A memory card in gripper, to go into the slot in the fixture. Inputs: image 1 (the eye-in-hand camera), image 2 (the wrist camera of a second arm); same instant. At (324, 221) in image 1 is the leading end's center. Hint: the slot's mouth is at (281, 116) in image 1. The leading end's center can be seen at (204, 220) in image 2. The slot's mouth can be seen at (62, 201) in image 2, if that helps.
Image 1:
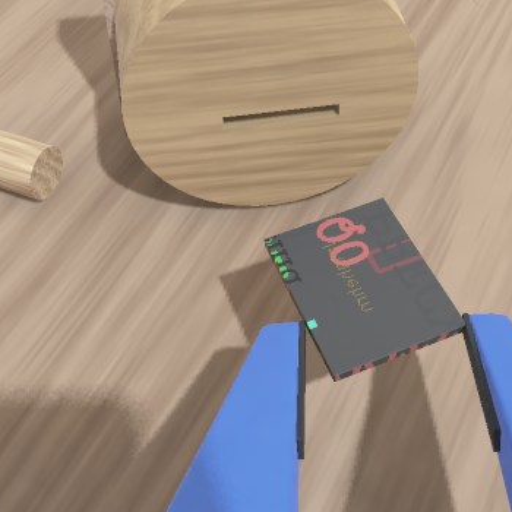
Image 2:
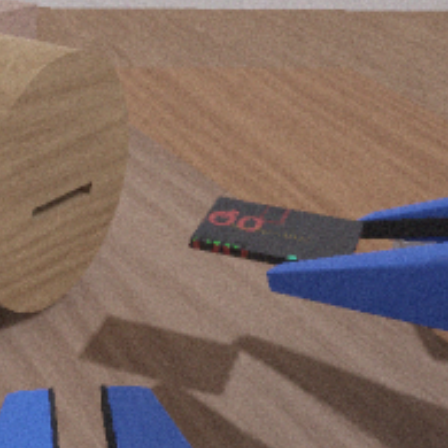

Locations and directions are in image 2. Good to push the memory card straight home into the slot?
Not yet. Tilt the memory card's rear end 5° toward the bottom of the picture and 11° toward the viewer, pivoting on its leading end. Twist it 4° clockwise, as seen from its rear end. Shift the memory card 4.9 mm toward the bottom of the picture. Then slide it straight in.

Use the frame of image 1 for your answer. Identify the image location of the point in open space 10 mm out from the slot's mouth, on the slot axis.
(289, 148)

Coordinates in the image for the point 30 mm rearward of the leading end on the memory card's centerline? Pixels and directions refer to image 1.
(396, 344)

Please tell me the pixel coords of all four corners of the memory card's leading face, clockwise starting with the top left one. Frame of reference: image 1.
(263, 238), (382, 197), (382, 204), (264, 246)

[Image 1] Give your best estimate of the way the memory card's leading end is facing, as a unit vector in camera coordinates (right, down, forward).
[-0.37, -0.67, 0.65]

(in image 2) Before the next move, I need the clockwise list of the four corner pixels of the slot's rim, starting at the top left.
(32, 209), (91, 181), (90, 194), (31, 223)

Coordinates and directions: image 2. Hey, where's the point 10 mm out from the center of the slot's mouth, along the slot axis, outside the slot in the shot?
(98, 212)

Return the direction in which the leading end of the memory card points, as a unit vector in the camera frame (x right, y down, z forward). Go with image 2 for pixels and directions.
[-0.90, -0.20, 0.39]

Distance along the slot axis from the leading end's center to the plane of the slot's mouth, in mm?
35.5 mm

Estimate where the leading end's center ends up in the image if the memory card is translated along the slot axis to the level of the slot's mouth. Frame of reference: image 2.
(68, 182)

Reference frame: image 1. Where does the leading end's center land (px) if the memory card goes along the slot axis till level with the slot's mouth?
(290, 100)
